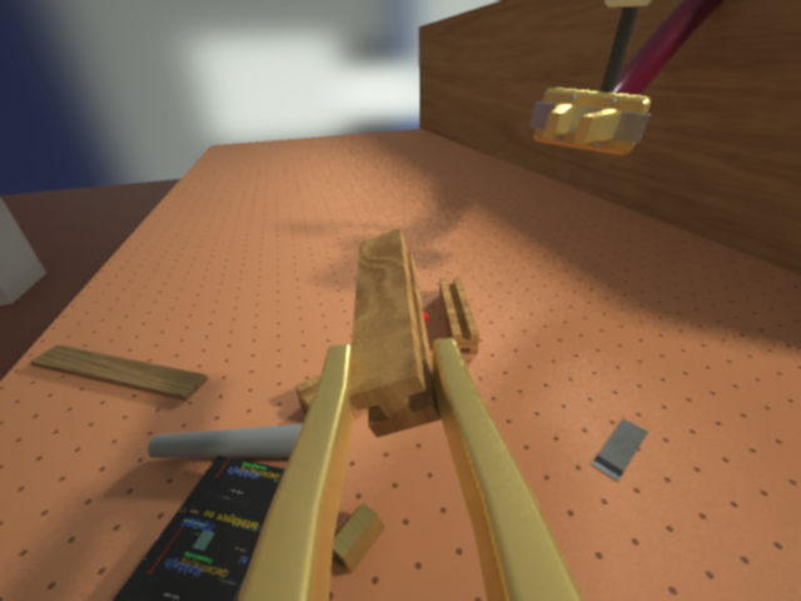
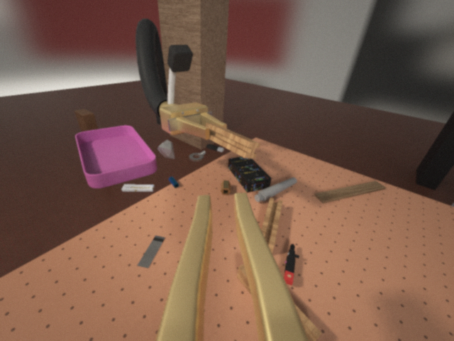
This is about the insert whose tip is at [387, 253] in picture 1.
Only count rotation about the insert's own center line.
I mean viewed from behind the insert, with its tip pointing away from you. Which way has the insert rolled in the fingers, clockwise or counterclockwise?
counterclockwise

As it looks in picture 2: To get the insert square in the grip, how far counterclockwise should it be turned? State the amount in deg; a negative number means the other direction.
19

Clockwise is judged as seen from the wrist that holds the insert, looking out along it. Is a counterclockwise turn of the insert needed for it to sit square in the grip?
no

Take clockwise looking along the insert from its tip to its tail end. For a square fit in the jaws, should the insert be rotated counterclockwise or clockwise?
counterclockwise

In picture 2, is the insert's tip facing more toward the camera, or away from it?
toward
